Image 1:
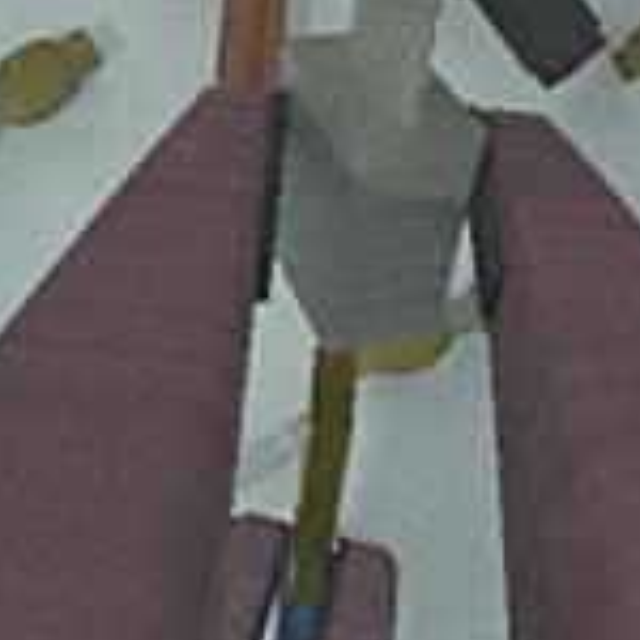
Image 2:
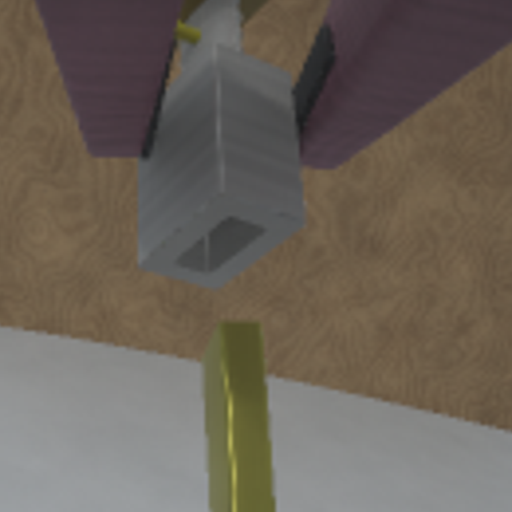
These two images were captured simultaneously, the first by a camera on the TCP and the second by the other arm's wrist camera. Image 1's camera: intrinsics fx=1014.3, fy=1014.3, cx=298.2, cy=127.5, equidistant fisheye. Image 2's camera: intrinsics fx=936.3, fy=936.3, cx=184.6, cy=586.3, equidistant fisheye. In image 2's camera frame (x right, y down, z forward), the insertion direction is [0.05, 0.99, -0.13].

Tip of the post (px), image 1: (333, 386)
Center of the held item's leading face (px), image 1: (346, 280)
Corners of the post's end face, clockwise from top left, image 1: (314, 345), (355, 348), (354, 429), (310, 426)
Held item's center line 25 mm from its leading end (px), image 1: (384, 64)
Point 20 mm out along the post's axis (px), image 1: (353, 249)
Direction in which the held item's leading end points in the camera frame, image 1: [-0.11, 0.84, 0.53]
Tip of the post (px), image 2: (230, 341)
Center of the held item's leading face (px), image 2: (218, 246)
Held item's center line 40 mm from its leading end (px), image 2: (208, 10)
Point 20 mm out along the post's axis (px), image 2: (219, 188)
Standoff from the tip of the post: 13.4 mm
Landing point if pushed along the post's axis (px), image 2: (225, 350)
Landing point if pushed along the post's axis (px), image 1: (334, 368)
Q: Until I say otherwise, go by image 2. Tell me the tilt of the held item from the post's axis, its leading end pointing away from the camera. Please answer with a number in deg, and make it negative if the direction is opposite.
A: -3
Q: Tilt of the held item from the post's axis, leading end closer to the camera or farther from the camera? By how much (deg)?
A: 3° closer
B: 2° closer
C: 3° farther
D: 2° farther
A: A
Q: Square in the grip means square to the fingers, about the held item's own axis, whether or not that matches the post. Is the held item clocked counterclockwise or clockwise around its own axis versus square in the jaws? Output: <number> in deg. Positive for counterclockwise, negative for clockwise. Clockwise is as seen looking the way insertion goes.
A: 22
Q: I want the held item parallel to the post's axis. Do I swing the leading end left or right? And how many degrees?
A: Right, 1°
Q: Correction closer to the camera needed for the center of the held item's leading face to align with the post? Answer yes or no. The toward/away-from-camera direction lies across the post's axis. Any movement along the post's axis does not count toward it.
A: Yes
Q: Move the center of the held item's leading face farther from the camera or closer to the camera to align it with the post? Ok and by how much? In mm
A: Closer, 2.6 mm
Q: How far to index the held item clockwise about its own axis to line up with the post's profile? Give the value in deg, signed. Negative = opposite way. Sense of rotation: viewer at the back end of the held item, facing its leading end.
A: 22
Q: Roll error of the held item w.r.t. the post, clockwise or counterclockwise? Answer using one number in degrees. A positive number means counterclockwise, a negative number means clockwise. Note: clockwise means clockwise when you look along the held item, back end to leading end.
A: 22
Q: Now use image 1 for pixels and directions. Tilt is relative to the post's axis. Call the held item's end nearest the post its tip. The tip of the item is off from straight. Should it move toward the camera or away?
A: away
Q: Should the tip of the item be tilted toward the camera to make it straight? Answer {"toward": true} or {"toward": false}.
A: {"toward": false}
